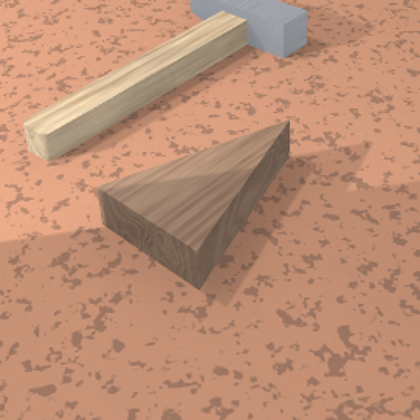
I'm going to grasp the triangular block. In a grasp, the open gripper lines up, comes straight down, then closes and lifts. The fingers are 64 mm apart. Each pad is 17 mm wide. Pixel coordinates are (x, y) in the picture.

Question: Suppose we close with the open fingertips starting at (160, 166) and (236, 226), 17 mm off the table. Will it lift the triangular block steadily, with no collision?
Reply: Yes
